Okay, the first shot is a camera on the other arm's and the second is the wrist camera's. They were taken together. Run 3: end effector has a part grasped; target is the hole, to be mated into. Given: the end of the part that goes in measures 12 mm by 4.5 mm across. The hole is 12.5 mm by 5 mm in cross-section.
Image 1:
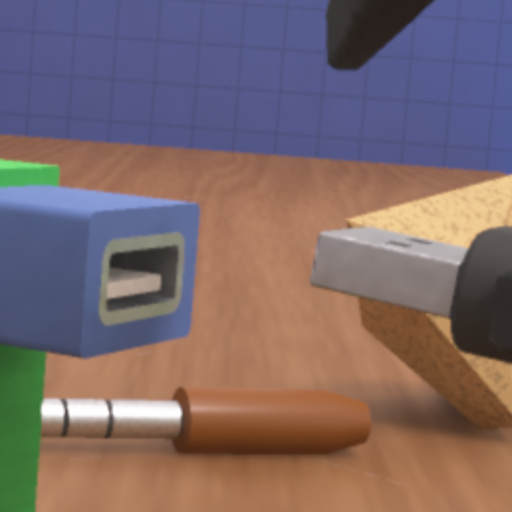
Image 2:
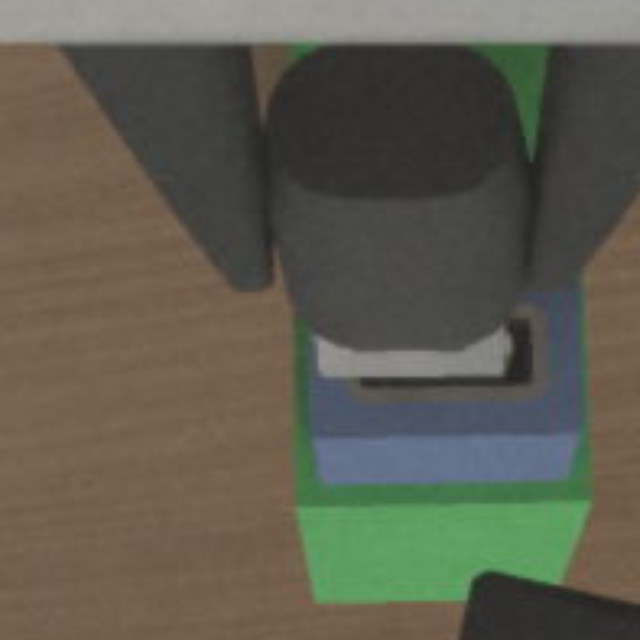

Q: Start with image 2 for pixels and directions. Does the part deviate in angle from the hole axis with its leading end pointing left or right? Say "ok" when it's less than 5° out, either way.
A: ok
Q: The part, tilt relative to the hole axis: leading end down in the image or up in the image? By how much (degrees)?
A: Down, 5°
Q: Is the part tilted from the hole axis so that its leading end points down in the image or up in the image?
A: Down
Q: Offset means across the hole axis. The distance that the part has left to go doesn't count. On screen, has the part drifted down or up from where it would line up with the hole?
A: Down
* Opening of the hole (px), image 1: (143, 277)
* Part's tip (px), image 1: (339, 254)
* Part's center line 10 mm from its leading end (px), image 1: (455, 281)
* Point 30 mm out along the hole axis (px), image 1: (477, 326)
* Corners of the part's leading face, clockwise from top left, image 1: (318, 231), (368, 225), (359, 276), (308, 285)
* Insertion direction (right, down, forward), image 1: [-0.85, -0.12, 0.52]
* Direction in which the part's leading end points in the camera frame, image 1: [-0.86, -0.21, 0.47]
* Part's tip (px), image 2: (412, 345)
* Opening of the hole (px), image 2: (445, 353)
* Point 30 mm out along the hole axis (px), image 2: (454, 225)
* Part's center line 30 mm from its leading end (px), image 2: (393, 148)
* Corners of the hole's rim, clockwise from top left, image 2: (358, 321), (531, 318), (533, 385), (359, 388)
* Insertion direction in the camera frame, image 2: [0.00, 0.18, 0.98]
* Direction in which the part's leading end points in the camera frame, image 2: [0.04, 0.28, 0.96]
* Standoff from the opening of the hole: 16.9 mm
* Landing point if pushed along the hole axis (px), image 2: (410, 406)
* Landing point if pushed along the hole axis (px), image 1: (160, 231)
